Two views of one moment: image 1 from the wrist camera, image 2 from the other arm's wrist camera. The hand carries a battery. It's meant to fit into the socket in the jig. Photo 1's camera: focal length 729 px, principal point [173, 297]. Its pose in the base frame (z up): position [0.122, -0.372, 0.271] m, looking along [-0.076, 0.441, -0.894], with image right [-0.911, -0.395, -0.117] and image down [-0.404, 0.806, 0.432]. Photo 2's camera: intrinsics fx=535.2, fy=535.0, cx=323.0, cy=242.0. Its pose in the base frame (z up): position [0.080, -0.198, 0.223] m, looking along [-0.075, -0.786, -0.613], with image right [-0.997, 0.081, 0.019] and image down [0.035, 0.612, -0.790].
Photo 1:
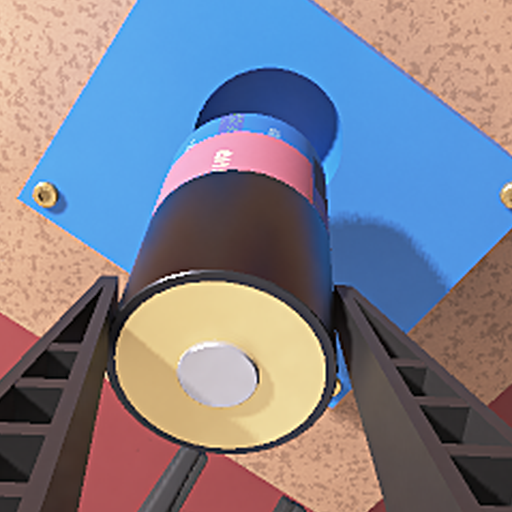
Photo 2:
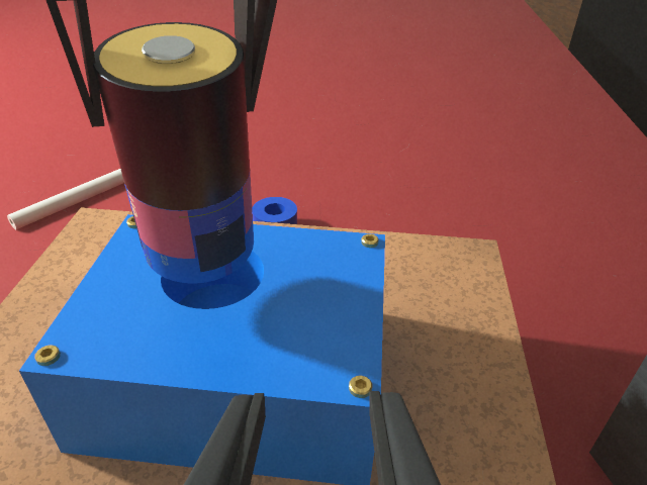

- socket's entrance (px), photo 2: [212, 272]
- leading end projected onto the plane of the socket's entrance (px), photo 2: [206, 285]
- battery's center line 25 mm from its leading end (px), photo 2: [189, 178]
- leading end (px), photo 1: [246, 189]
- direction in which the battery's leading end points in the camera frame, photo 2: [-0.05, 0.70, 0.71]
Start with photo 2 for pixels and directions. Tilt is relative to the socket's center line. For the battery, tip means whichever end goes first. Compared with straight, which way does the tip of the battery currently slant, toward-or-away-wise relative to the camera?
Away from the camera
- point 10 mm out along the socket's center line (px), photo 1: [266, 156]
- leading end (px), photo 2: [199, 242]
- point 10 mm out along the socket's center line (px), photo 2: [209, 249]
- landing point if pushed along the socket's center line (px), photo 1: [248, 166]
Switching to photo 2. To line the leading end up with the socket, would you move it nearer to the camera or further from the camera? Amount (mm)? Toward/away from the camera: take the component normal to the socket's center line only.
5.9 mm further
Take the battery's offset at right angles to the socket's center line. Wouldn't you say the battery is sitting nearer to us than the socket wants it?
Yes
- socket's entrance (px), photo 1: [266, 144]
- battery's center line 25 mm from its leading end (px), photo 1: [237, 247]
